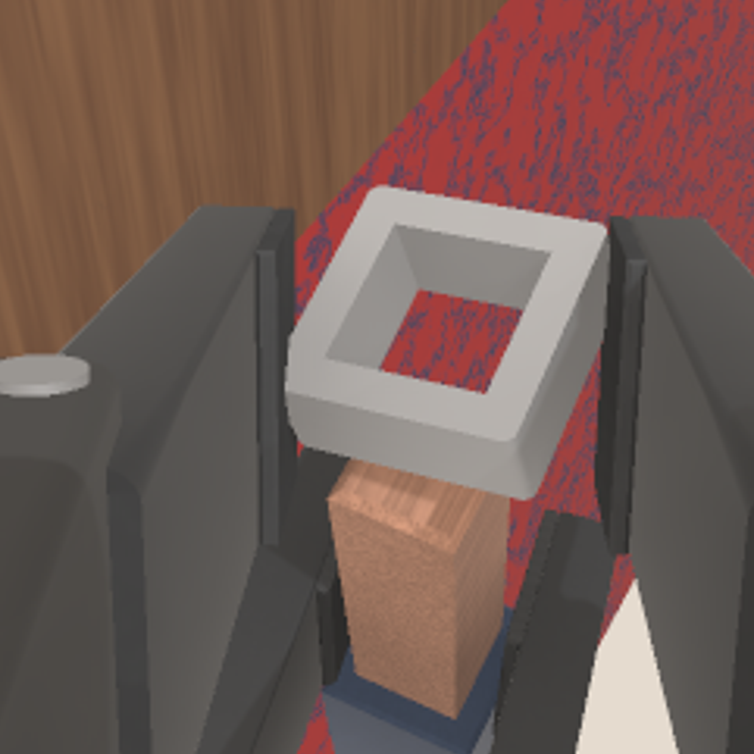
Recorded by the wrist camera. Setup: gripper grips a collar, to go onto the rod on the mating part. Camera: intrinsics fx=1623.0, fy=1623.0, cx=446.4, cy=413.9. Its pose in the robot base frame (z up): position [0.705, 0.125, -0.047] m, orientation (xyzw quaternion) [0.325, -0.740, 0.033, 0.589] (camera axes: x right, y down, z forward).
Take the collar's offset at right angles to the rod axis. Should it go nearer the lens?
Yes

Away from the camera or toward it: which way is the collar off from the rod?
away

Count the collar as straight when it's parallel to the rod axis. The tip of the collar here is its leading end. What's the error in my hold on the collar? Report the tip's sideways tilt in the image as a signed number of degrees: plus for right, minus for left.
12°

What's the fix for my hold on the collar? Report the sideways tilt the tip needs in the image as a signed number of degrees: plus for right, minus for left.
-12°

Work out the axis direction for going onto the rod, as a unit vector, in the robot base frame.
[-1.00, 0.00, -0.10]

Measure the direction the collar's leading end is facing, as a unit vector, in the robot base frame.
[-0.99, 0.00, 0.13]

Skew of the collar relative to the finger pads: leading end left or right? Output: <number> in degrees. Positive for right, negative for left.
+13

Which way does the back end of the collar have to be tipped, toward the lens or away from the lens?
Toward the lens

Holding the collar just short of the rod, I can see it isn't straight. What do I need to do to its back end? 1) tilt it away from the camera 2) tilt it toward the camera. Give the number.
2

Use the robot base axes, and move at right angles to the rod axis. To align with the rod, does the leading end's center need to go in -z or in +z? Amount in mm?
-z, 0.3 mm

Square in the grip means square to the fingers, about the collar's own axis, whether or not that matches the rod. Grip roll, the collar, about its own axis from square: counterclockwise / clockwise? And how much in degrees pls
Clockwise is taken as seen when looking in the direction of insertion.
Clockwise, 22 deg

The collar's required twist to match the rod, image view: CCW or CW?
CW

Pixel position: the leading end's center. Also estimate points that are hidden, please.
x=461, y=369

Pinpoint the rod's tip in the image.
x=421, y=463

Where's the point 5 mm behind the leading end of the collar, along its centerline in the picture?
x=447, y=330

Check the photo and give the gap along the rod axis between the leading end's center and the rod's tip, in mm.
4.9 mm

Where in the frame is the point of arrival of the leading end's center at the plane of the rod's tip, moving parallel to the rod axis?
x=461, y=400

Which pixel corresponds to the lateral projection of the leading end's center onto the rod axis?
x=419, y=433

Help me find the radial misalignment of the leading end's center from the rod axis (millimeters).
6.5 mm
